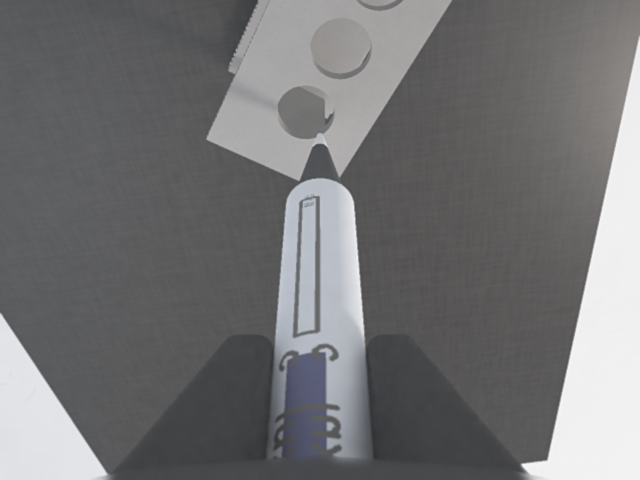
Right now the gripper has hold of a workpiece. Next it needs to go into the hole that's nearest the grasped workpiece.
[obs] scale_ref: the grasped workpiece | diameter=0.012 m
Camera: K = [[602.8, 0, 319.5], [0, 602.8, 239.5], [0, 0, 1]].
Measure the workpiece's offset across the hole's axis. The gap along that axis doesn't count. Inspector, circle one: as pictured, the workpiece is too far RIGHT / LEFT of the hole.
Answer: Right

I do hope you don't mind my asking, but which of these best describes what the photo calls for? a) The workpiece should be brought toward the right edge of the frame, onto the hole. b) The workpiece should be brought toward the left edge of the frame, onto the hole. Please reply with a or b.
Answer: b

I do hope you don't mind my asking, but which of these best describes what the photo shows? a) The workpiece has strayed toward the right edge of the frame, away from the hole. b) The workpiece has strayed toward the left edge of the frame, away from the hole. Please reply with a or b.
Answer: a

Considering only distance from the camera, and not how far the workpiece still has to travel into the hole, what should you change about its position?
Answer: Move it closer to the camera
